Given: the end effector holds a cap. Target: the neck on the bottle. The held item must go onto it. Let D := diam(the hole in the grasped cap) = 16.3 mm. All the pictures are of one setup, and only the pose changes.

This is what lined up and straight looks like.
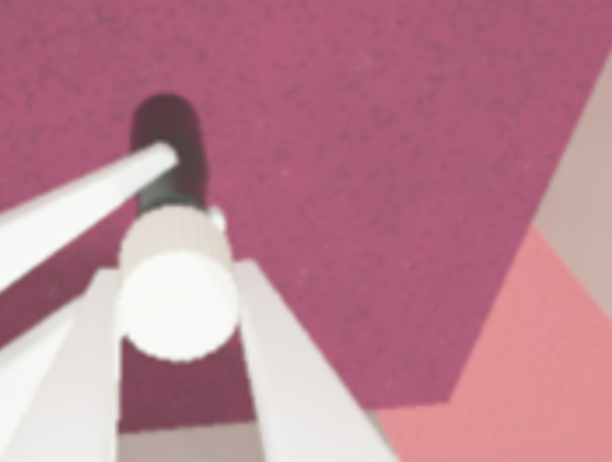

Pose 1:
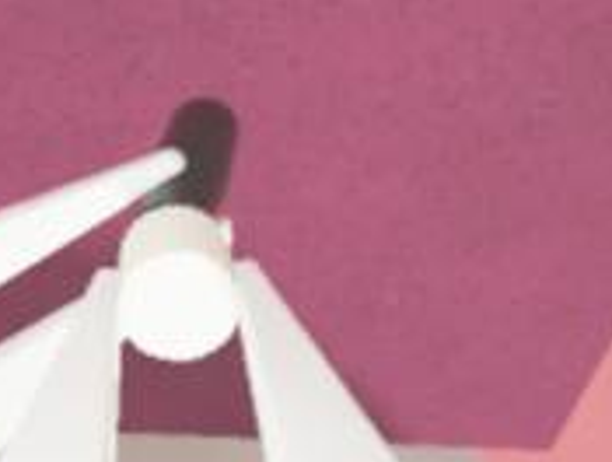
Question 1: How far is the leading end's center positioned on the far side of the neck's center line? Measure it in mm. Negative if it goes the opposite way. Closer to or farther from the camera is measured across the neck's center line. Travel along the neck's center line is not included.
-0.7

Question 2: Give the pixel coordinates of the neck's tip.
(169, 236)

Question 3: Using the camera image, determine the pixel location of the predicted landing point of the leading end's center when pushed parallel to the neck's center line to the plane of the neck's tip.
(181, 236)

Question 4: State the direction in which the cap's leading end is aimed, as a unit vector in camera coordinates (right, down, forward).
[-0.03, -0.29, 0.96]

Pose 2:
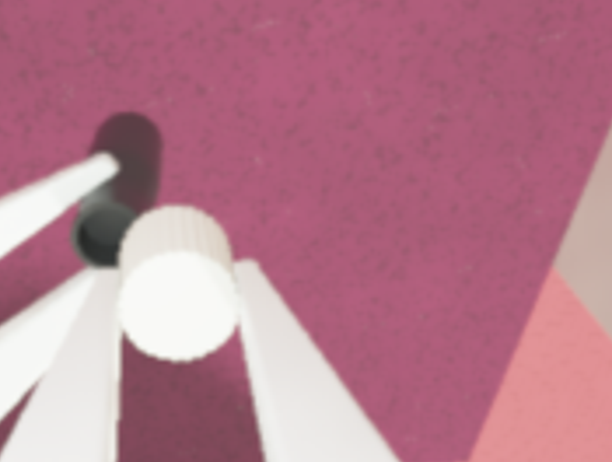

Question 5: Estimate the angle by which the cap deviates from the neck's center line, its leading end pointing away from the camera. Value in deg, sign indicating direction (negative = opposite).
-3.3

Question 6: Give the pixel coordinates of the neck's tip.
(107, 237)

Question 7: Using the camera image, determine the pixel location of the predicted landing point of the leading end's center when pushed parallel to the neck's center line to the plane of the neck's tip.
(175, 239)

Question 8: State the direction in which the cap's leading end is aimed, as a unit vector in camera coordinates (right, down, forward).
[-0.03, -0.29, 0.96]
